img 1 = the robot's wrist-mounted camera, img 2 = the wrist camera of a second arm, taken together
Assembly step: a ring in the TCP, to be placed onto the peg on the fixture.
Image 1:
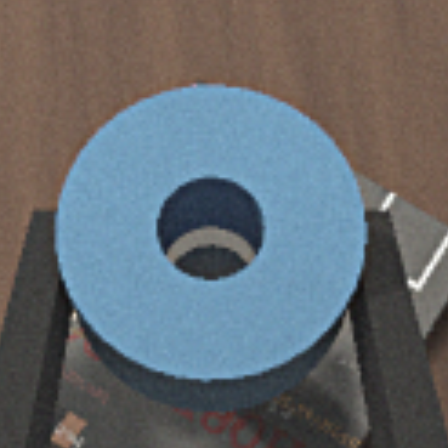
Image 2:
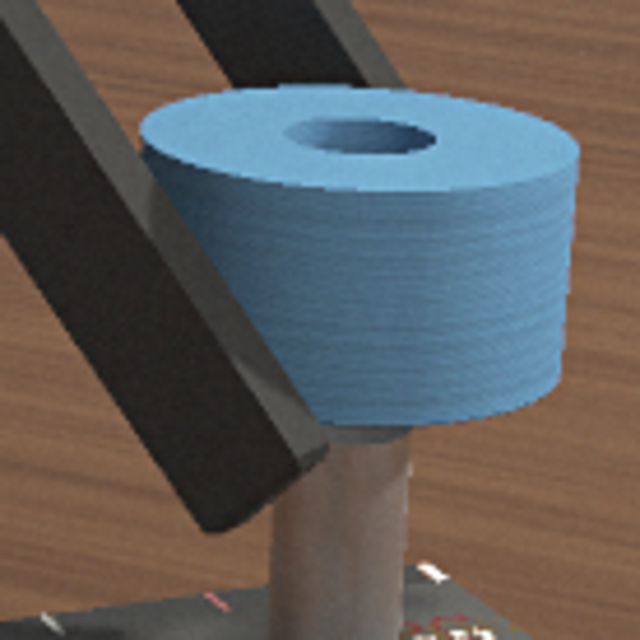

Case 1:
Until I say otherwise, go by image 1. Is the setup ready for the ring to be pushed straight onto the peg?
Yes. It's lined up and straight, so slide it straight on.
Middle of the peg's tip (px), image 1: (210, 287)
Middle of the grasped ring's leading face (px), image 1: (210, 274)
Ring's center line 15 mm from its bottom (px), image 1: (210, 237)
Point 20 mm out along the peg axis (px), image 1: (210, 239)
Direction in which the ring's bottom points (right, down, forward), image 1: [0.00, 0.30, 0.95]
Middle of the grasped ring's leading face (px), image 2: (348, 361)
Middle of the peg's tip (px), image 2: (343, 423)
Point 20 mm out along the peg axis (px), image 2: (355, 182)
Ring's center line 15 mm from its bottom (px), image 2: (357, 179)
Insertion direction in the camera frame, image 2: [-0.05, 0.87, 0.49]
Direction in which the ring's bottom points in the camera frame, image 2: [-0.05, 0.87, 0.49]
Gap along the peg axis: 5.3 mm
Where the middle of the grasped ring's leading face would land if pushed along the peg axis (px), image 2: (345, 423)
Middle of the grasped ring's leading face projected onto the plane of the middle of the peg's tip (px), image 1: (210, 286)
